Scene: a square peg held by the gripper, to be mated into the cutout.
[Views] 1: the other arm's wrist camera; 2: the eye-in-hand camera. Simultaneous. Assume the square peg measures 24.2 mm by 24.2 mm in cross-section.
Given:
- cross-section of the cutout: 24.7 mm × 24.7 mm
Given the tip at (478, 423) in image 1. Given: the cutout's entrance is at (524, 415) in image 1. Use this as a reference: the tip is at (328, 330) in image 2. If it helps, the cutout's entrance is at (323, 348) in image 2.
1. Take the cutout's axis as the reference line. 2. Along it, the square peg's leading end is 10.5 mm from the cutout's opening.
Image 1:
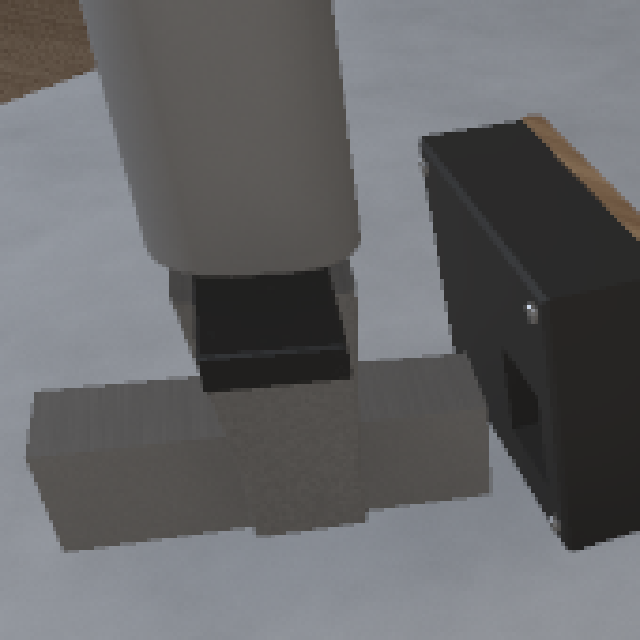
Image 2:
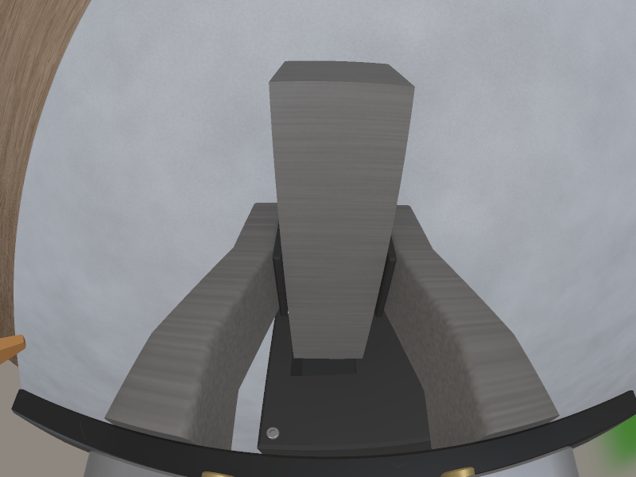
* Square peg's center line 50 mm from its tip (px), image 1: (251, 449)
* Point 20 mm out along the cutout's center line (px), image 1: (442, 436)
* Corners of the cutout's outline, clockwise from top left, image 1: (501, 344), (538, 398), (547, 485), (512, 429)
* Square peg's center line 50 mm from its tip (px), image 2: (333, 224)
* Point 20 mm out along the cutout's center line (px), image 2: (317, 316)
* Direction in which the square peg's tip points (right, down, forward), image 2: [-0.01, 0.76, 0.65]
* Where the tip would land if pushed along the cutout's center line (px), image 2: (330, 346)
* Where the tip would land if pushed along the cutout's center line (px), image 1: (521, 412)
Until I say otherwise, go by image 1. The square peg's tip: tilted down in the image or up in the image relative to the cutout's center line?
Down
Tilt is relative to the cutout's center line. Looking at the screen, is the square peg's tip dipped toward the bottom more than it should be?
Yes
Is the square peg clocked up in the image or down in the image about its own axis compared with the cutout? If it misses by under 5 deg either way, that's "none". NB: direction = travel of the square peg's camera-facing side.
none
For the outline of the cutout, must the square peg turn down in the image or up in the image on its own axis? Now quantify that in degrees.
0 deg
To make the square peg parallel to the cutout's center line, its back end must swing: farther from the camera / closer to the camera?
Closer
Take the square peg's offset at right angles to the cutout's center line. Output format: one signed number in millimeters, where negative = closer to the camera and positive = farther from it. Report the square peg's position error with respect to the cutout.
3
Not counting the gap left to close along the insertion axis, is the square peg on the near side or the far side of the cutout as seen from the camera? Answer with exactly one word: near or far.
far
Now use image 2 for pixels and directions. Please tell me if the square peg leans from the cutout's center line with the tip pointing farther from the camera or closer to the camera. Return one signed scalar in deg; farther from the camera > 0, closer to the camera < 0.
6
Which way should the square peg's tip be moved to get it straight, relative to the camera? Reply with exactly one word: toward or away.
toward
